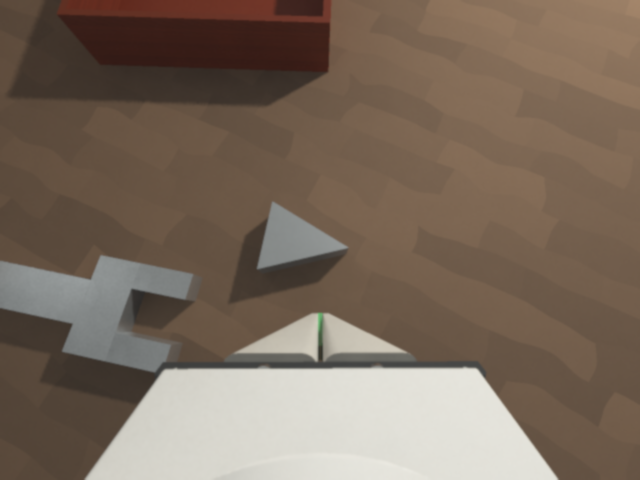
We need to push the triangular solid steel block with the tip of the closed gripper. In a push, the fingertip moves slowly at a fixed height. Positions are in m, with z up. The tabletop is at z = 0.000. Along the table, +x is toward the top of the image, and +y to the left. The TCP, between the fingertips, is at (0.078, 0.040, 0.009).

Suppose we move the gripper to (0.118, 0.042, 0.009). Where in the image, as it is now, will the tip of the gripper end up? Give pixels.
(315, 237)

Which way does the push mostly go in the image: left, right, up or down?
up

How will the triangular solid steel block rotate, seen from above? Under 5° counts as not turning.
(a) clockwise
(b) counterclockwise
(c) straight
b

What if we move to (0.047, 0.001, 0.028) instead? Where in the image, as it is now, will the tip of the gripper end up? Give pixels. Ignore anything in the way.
(423, 403)

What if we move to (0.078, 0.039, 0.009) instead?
(321, 319)
